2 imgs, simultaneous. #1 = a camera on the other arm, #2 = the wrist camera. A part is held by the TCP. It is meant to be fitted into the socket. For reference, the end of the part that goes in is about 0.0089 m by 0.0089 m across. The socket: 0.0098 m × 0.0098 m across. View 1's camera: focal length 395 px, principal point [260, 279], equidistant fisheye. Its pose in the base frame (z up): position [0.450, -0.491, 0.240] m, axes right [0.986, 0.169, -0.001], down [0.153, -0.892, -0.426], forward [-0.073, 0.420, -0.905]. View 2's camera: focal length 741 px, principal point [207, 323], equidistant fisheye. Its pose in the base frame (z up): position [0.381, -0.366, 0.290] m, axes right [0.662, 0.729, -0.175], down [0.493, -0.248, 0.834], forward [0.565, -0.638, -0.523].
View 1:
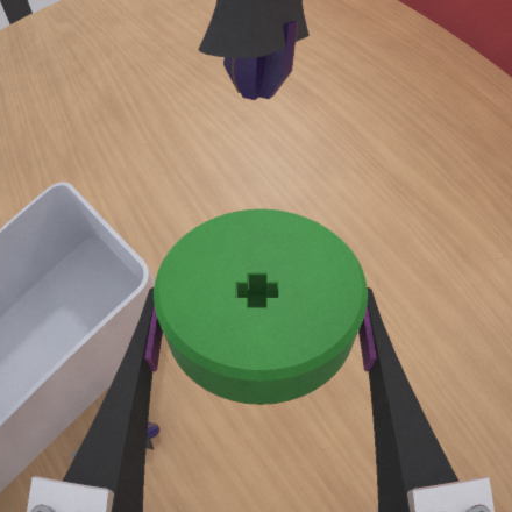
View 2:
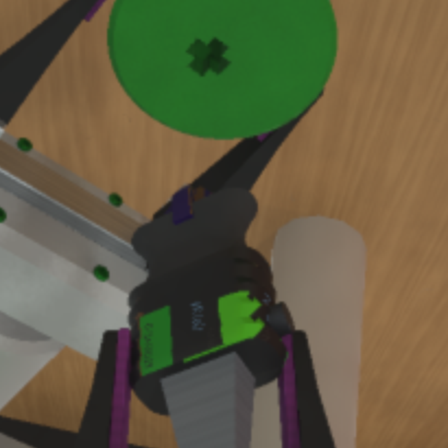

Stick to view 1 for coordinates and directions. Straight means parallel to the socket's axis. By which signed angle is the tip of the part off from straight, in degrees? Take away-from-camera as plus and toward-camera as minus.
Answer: -4°

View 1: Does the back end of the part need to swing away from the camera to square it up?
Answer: No

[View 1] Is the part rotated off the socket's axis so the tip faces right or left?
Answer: Left

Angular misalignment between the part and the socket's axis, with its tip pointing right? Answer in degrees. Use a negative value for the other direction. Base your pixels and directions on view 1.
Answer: -4

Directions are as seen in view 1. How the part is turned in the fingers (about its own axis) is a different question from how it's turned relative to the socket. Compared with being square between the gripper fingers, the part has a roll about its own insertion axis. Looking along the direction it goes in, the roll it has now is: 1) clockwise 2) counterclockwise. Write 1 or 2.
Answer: 2

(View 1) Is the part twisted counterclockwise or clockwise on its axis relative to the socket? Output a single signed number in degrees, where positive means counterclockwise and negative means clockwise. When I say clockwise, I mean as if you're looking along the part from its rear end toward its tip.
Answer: -25

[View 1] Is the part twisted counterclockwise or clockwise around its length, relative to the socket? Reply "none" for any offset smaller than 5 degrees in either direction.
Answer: Clockwise

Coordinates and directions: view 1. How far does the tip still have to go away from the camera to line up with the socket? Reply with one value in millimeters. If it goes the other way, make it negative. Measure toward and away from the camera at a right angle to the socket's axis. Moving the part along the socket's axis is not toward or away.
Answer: +2.9

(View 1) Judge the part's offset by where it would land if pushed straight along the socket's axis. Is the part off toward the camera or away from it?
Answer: toward
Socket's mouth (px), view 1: [257, 289]
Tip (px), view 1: [255, 94]
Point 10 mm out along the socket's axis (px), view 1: [256, 261]
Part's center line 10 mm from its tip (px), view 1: [260, 27]
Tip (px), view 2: [191, 195]
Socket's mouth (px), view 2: [208, 57]
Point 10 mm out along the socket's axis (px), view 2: [206, 77]
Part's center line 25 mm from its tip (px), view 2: [200, 293]
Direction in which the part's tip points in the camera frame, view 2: [-0.07, -0.72, 0.69]
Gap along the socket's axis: 49.9 mm
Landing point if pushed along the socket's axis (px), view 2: [200, 66]
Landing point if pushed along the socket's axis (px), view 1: [257, 299]

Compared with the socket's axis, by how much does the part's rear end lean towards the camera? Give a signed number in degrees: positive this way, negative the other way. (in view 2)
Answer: +1
